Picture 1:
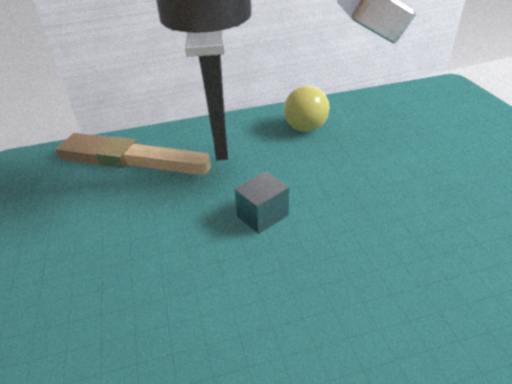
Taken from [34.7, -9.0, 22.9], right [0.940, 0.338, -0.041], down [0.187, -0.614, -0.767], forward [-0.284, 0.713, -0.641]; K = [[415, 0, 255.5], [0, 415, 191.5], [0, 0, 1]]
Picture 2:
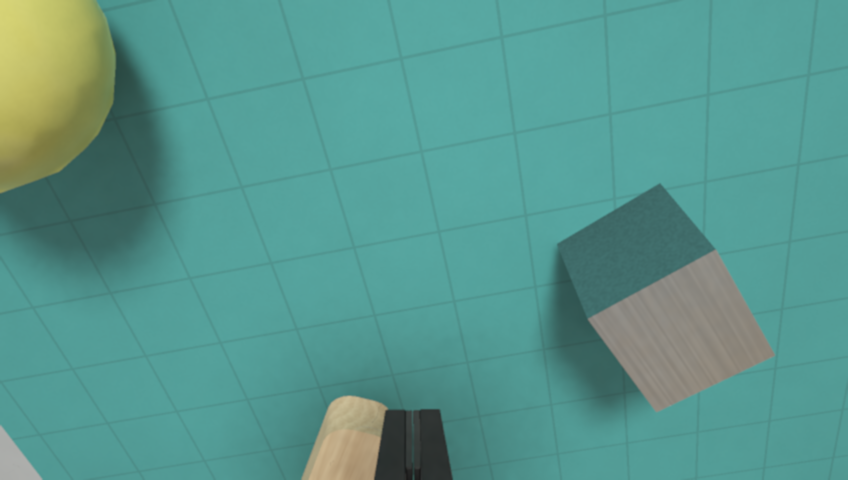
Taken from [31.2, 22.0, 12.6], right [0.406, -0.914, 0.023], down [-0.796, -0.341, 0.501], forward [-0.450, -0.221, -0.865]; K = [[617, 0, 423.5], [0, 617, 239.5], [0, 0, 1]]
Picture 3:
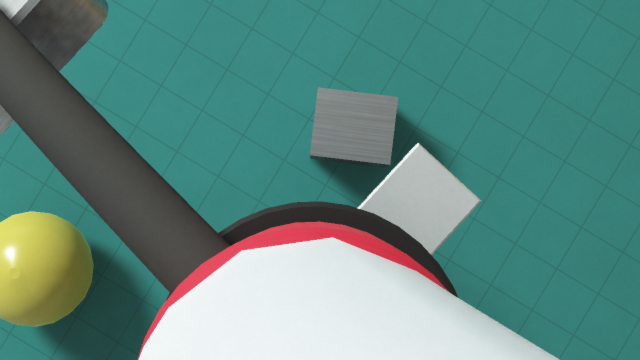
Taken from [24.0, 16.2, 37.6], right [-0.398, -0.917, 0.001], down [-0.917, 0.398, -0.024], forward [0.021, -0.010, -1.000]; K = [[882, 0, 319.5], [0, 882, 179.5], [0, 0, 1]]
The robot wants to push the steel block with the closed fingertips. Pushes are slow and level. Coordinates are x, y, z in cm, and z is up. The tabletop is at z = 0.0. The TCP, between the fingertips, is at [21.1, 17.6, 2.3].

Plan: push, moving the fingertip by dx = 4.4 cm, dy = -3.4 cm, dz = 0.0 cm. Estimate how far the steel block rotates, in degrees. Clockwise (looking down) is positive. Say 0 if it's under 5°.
0

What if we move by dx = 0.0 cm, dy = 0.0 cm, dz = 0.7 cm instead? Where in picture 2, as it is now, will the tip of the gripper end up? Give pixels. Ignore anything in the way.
[413, 450]

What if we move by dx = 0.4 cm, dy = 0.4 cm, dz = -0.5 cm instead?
[404, 393]

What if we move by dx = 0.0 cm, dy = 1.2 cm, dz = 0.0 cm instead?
[364, 411]
